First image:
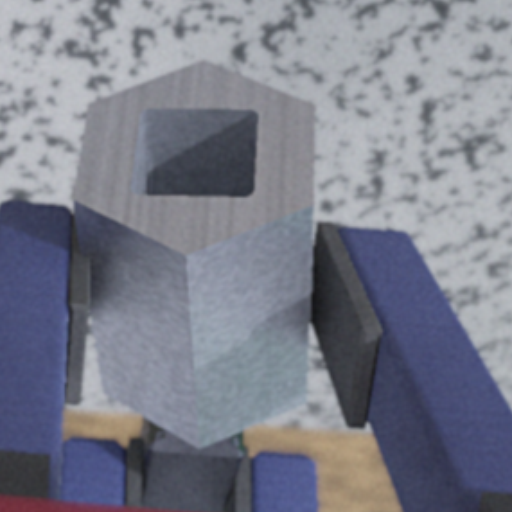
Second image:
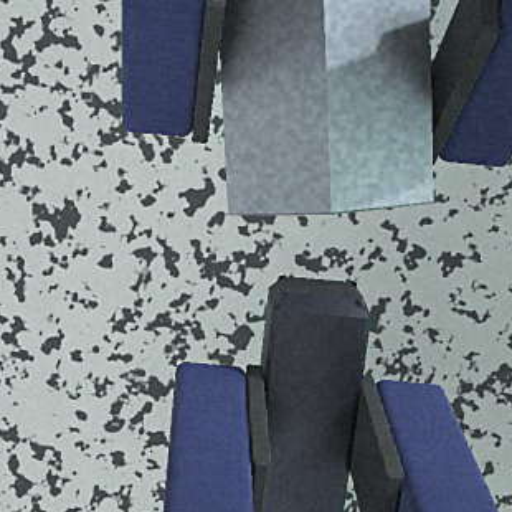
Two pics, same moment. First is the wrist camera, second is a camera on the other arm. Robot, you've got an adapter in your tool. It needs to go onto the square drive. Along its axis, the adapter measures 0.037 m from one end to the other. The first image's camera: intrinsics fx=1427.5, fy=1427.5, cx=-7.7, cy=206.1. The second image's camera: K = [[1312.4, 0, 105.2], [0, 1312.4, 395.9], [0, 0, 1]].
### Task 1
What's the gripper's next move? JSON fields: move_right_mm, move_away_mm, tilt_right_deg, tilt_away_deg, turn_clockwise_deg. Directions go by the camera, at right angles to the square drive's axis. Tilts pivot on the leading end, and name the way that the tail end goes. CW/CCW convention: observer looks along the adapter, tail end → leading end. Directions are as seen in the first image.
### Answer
{"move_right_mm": 0.6, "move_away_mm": -2.2, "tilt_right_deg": 10, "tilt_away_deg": -5, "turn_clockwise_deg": -4}

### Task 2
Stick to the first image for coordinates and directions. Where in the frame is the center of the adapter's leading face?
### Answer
(206, 351)

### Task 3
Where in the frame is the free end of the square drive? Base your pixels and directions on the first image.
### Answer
(198, 404)

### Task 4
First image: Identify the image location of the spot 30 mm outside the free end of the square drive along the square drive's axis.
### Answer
(227, 287)

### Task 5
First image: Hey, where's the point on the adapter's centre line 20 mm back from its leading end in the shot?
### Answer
(201, 252)

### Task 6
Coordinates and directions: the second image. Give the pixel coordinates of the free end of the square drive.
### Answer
(320, 286)

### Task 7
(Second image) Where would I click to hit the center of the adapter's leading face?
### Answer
(328, 205)

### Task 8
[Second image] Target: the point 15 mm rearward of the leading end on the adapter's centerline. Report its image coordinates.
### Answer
(323, 87)

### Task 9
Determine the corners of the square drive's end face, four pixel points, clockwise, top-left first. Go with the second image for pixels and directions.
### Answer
(278, 274), (356, 280), (364, 300), (282, 293)

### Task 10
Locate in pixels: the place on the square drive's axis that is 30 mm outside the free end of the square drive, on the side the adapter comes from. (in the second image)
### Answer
(350, 52)

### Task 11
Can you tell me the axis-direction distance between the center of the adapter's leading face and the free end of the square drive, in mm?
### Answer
10.4 mm

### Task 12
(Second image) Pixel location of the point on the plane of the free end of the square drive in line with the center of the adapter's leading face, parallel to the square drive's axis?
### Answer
(318, 282)

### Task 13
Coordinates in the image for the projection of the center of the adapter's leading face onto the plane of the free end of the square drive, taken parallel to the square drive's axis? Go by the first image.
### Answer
(197, 389)

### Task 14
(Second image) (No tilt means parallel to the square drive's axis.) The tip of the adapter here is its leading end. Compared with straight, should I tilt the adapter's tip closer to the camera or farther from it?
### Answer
Farther from the camera.

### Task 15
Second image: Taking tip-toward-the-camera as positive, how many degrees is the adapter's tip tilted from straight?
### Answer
5.7 degrees

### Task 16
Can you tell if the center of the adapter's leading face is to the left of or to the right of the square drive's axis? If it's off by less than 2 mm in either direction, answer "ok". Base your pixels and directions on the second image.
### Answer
ok
